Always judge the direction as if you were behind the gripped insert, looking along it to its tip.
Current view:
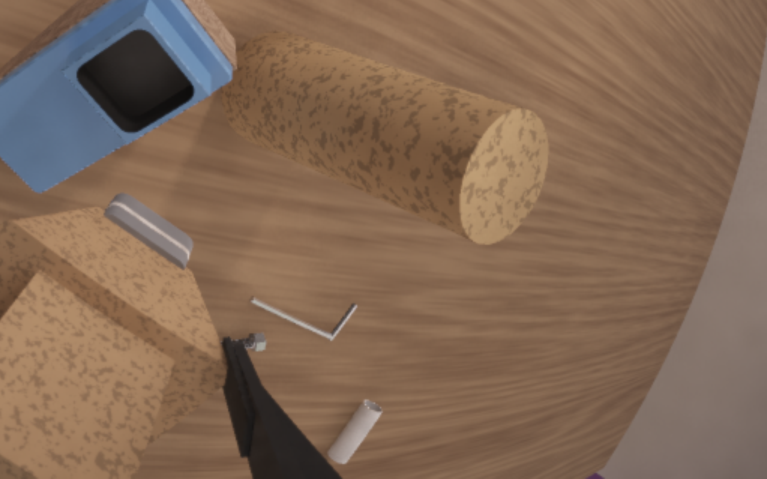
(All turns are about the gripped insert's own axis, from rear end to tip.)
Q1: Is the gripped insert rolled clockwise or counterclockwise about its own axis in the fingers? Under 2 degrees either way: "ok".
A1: Clockwise
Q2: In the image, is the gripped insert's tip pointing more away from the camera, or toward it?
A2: Away
